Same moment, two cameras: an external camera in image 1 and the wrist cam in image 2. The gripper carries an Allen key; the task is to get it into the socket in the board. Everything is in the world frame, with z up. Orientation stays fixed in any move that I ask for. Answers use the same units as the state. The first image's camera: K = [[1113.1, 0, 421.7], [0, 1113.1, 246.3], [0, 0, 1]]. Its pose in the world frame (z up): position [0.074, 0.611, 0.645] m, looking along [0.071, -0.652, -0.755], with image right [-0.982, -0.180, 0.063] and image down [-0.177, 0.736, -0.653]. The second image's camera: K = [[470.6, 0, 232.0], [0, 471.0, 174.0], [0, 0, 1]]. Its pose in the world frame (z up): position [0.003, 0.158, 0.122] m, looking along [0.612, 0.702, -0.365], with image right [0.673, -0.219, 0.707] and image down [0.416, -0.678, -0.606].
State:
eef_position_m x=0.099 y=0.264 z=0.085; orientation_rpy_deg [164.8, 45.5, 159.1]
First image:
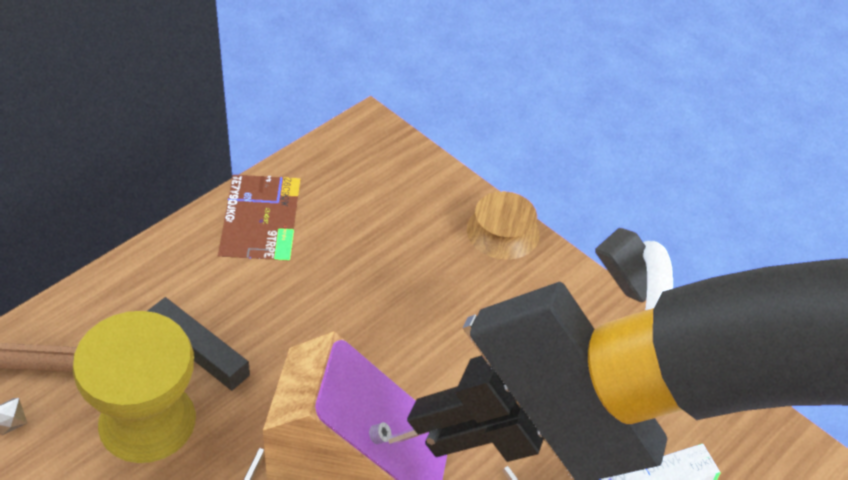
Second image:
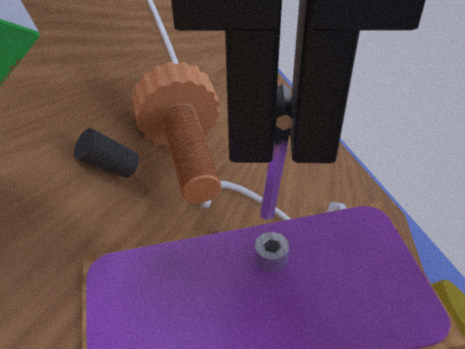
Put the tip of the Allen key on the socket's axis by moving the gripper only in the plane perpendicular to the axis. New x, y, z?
x=0.099 y=0.256 z=0.085
